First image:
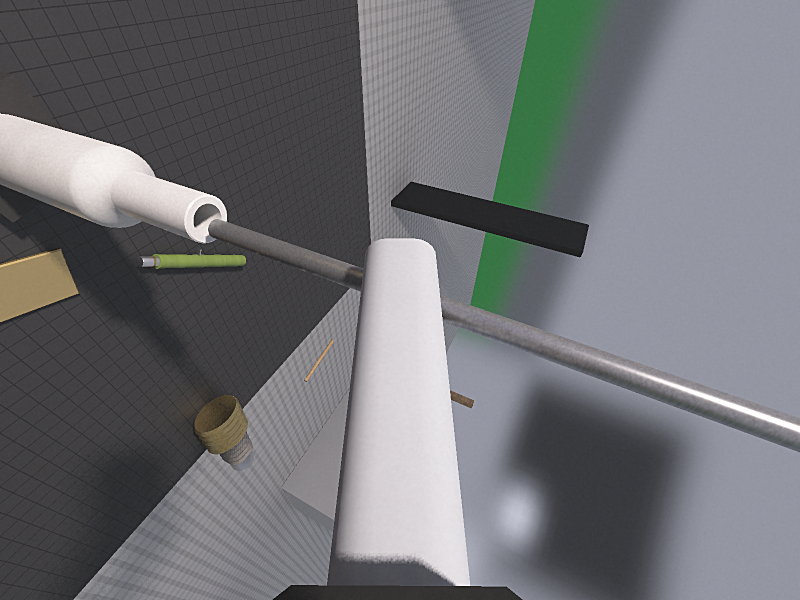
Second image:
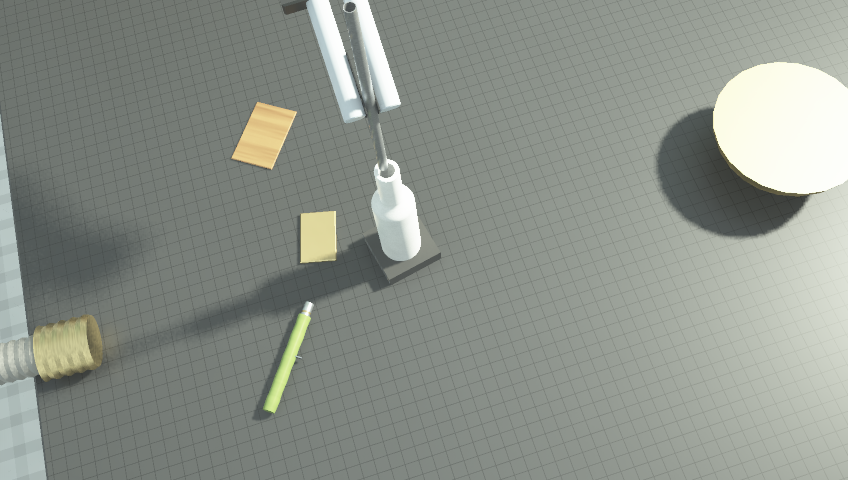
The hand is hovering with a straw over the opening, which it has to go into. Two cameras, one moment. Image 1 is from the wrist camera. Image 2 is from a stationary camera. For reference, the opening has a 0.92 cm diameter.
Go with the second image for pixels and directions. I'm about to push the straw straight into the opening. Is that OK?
Yes. It's lined up and straight, so slide it straight in.
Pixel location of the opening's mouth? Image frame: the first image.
[207, 219]
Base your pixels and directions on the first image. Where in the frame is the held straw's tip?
[216, 228]
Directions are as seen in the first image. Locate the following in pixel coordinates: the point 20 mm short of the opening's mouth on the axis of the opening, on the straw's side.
[262, 238]
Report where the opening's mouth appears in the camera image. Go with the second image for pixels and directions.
[386, 170]
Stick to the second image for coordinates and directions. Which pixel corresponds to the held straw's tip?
[383, 166]
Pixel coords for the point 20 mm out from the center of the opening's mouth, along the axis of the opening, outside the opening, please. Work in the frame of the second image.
[382, 152]
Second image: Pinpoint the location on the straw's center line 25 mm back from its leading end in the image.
[378, 142]
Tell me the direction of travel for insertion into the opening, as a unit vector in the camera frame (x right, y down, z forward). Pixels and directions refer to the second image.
[0.05, 0.40, 0.91]
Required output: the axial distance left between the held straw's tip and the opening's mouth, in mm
4
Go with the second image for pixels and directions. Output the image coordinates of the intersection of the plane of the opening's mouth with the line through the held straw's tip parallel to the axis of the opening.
[383, 169]
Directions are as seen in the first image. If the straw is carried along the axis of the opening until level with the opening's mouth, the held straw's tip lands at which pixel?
[206, 225]
